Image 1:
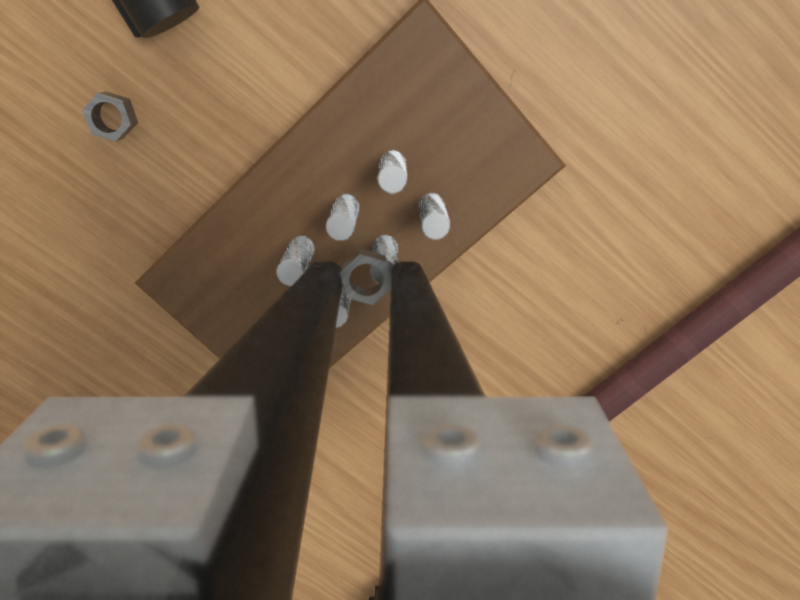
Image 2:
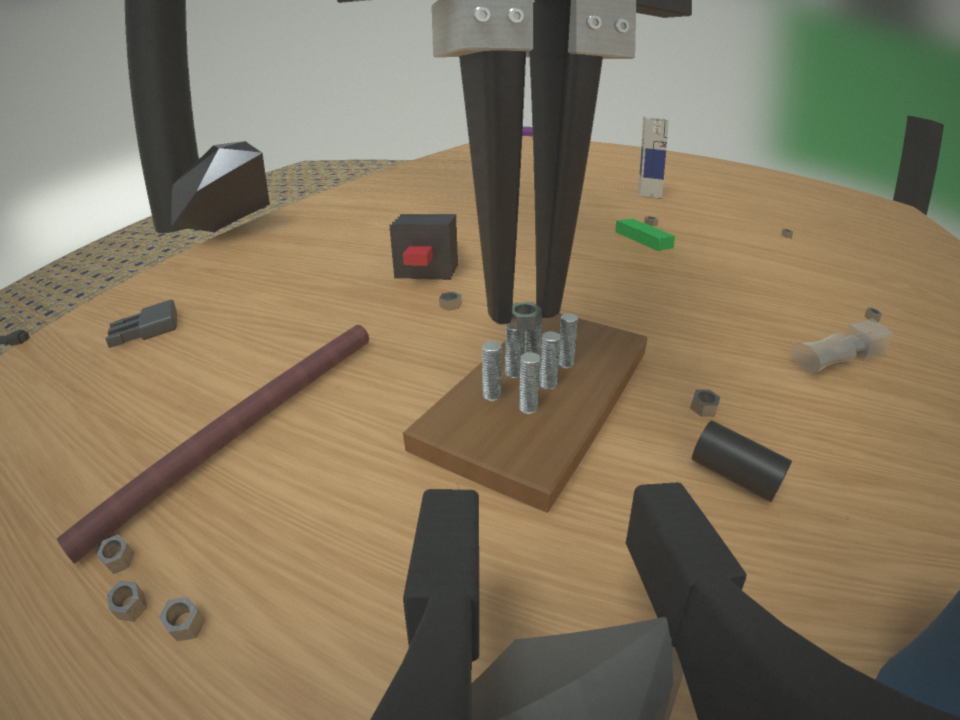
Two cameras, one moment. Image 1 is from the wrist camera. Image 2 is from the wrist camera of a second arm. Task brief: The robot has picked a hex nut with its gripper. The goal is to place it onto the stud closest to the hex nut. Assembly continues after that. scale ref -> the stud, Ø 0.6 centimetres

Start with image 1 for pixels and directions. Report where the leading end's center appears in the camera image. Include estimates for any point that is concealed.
(366, 272)
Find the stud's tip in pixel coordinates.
(383, 271)
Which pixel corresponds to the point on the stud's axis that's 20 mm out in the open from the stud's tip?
(381, 307)
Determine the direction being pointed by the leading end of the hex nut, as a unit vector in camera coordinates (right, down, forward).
[-0.03, -0.32, 0.95]
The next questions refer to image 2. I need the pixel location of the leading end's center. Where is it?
(524, 322)
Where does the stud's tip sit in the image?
(514, 325)
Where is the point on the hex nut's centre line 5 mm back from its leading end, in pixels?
(525, 309)
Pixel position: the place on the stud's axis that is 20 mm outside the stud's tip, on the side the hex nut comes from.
(515, 268)
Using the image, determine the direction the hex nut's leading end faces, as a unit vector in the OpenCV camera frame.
[0.04, 0.82, 0.57]
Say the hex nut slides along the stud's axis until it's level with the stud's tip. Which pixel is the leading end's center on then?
(524, 324)
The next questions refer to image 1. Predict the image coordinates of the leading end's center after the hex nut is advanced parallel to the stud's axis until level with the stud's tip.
(366, 272)
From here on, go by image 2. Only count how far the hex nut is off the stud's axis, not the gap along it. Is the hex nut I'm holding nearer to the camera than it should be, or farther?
It's farther than it should be.
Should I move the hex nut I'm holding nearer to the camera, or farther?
I should move it nearer.
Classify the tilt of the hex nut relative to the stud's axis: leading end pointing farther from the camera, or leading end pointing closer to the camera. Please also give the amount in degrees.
farther, 2°
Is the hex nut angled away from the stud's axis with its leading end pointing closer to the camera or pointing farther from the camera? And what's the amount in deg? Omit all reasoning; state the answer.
farther, 2°
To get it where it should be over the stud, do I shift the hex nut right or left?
left
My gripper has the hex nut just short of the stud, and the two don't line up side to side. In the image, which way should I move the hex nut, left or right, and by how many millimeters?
Left, 3 mm
